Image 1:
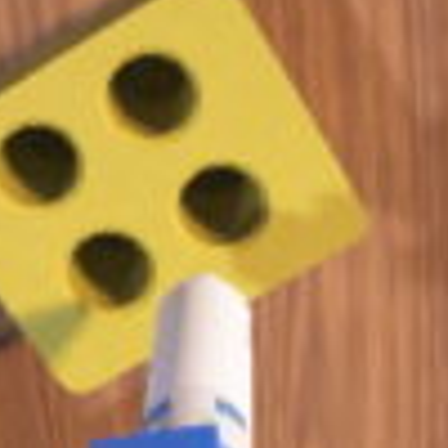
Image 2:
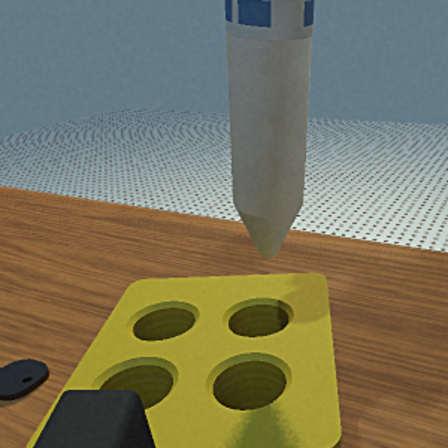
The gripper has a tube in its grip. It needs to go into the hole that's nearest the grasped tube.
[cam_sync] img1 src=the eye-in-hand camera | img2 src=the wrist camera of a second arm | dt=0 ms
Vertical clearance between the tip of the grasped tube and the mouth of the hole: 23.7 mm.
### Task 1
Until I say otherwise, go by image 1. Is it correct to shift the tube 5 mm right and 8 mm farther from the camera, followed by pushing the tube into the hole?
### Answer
Not yet. That move goes the wrong way. Tilt the tube's back end 4.4° right and 7.3° closer to the camera, pivoting on its tip. Move the tube 5 mm right and 8 mm closer to the camera. Then push it straight in.
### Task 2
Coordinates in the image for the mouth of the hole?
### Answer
(220, 208)
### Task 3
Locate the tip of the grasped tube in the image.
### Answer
(205, 282)
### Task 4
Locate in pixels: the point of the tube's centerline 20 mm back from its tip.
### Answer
(202, 332)
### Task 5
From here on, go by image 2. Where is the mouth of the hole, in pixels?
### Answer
(258, 316)
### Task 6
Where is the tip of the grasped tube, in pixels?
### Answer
(268, 253)
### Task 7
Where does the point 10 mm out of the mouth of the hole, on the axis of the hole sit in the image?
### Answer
(255, 286)
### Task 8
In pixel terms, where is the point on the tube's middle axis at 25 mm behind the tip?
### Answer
(268, 160)
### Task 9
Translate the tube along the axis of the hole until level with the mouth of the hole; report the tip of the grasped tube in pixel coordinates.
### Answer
(274, 330)
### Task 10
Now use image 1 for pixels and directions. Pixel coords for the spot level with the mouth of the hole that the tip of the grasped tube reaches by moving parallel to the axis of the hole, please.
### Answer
(201, 246)
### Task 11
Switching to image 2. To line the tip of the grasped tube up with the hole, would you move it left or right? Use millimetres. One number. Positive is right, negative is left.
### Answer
-4
